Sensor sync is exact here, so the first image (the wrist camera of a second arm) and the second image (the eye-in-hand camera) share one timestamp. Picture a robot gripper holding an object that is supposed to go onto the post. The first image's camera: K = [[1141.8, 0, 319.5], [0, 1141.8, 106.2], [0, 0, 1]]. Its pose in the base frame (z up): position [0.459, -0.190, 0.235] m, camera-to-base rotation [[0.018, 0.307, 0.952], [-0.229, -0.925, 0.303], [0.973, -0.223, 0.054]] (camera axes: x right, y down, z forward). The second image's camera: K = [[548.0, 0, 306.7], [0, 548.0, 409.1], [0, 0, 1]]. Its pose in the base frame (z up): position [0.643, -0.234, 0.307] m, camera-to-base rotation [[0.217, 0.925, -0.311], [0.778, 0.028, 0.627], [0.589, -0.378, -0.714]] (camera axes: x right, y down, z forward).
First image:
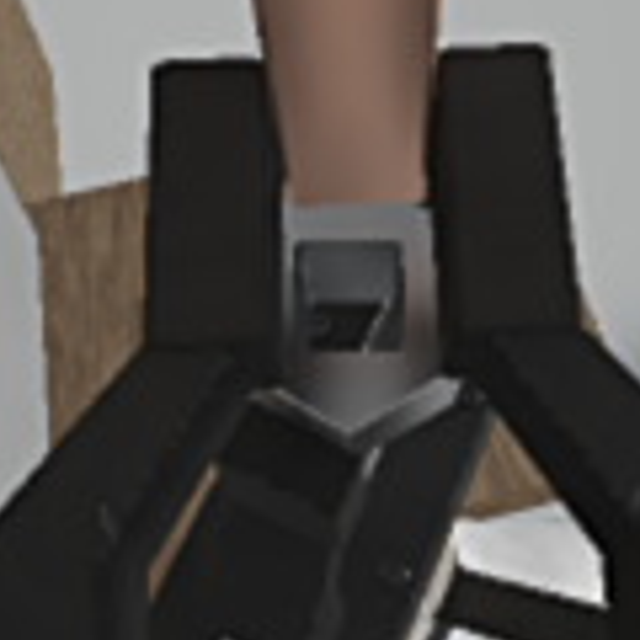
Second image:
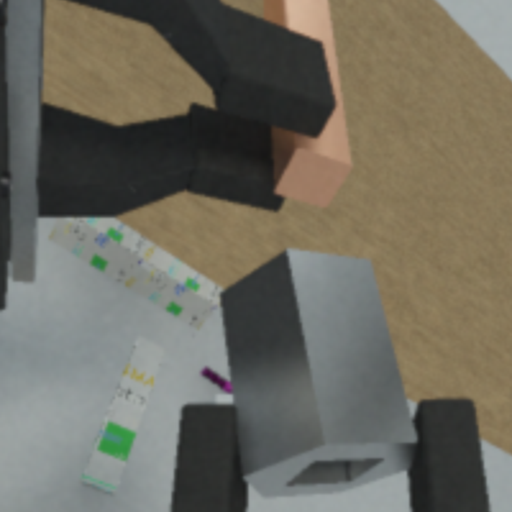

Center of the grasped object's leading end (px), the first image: [347, 295]
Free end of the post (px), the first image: [353, 142]
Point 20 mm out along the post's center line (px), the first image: [356, 222]
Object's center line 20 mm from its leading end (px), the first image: [352, 328]
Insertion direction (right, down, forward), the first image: [-0.05, -0.47, -0.88]
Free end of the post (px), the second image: [312, 179]
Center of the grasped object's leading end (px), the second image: [299, 299]
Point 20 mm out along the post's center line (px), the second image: [320, 254]
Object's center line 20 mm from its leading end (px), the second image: [318, 395]
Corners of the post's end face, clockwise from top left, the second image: [297, 146], [353, 165], [326, 208], [273, 192]
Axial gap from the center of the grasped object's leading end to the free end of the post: 30.8 mm
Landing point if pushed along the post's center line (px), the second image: [290, 178]
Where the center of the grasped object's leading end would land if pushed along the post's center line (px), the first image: [339, 188]
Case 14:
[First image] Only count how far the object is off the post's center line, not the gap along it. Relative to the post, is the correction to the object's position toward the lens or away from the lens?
Away from the lens
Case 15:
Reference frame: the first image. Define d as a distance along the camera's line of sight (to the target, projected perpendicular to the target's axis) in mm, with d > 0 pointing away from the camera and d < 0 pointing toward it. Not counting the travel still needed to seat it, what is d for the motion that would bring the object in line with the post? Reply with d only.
4.6
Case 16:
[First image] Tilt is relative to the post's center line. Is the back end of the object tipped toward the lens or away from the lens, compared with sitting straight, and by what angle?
Away from the lens, 6°
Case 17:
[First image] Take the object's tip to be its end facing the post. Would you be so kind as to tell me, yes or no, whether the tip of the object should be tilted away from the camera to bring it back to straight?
Yes
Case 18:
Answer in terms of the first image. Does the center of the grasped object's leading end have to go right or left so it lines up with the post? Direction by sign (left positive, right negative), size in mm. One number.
-1.5
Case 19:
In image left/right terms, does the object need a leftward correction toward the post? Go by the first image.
No
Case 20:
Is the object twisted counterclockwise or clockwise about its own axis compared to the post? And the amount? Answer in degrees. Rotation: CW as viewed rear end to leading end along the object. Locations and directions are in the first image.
2° counterclockwise
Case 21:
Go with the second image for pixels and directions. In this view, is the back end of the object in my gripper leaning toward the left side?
No
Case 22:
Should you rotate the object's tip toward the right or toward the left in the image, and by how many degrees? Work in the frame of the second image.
Toward the right, 5°
